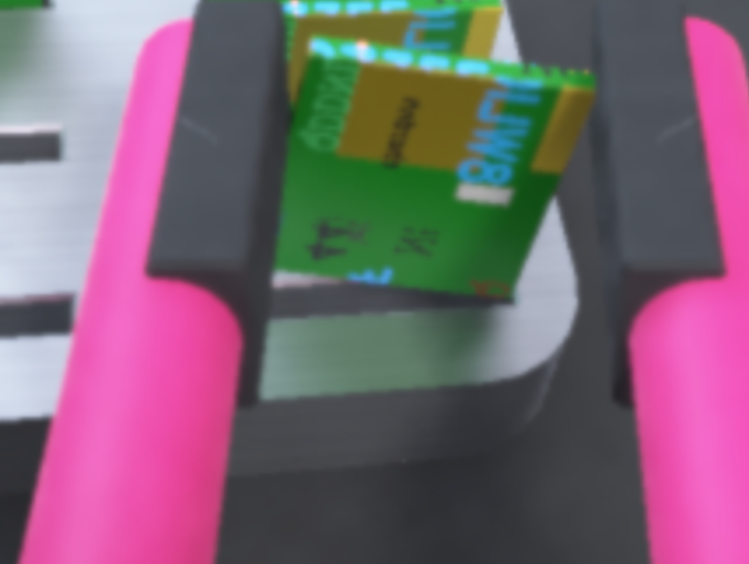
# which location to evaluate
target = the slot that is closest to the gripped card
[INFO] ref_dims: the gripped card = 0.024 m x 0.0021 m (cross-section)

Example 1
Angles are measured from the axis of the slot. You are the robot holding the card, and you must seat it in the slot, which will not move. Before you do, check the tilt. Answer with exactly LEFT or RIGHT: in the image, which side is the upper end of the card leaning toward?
RIGHT

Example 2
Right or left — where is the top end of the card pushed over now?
It is pushed over to the right.

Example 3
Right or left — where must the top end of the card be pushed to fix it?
It must be pushed to the left.

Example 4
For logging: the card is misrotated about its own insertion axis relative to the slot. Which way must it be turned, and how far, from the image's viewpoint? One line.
counterclockwise 11 degrees

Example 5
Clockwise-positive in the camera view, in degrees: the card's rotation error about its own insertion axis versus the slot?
11°
